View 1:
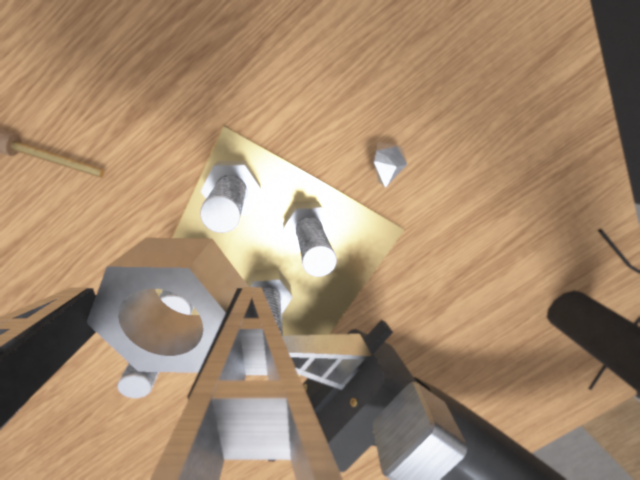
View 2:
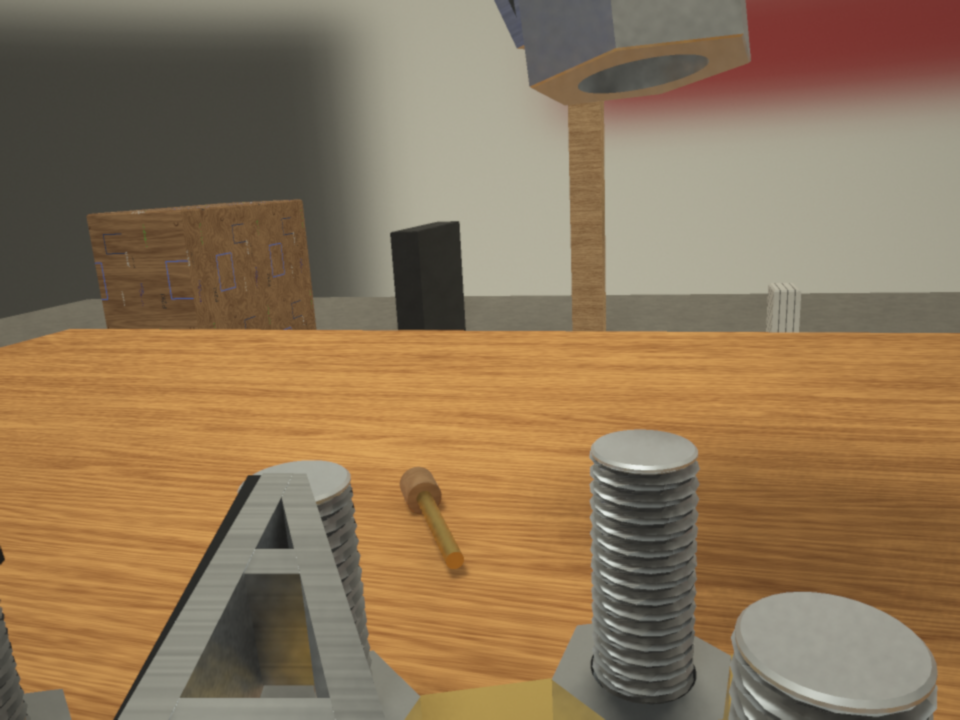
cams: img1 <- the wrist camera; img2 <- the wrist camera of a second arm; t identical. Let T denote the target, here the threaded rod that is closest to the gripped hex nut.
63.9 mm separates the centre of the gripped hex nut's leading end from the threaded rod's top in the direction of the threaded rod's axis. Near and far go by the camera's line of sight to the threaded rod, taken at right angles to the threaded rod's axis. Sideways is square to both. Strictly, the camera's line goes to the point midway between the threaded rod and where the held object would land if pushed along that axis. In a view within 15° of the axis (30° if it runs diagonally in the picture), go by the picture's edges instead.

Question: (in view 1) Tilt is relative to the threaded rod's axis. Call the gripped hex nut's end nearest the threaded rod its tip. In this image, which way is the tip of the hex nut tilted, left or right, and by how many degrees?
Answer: Right, 7.7 degrees
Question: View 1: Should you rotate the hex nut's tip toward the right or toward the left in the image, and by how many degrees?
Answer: Toward the left, 7.7°
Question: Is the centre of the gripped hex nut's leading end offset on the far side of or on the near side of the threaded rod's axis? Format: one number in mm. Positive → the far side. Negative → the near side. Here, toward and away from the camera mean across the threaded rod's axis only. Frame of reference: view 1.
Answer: +0.7
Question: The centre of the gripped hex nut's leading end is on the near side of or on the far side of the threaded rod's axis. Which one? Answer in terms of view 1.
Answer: far side
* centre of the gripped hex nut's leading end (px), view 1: (188, 286)
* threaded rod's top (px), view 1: (220, 215)
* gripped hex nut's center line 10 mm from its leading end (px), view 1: (173, 307)
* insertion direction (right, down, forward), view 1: [-0.14, -0.40, 0.90]
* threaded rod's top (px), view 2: (643, 446)
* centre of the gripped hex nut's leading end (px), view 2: (642, 75)
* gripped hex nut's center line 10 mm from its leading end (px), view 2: (635, 10)
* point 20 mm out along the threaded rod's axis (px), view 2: (644, 340)
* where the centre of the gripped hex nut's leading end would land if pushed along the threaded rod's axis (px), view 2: (640, 447)
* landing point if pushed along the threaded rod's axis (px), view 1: (220, 216)
